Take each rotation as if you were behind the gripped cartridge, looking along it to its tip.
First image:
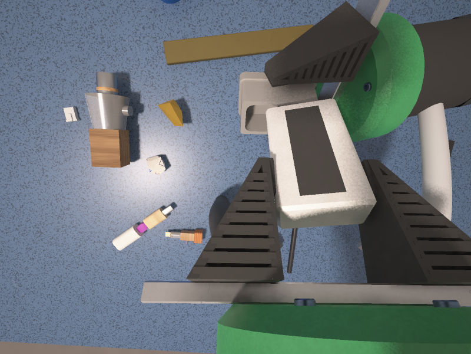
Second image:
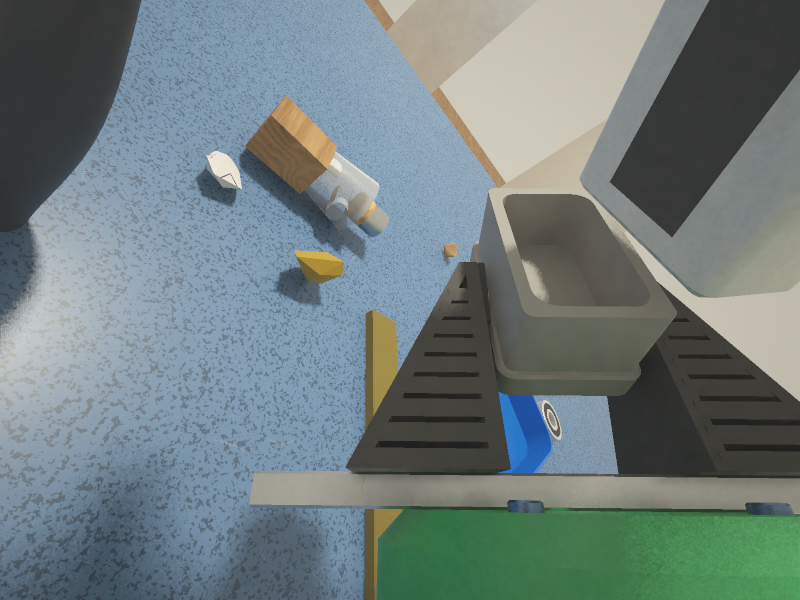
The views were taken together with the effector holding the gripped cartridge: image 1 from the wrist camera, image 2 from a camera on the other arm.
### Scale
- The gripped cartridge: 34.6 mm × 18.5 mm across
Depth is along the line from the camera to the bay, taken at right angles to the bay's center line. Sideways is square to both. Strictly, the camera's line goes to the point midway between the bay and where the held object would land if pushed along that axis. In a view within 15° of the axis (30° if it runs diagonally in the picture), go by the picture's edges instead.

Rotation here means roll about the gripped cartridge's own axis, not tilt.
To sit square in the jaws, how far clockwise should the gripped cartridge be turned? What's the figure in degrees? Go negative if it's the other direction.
12.5
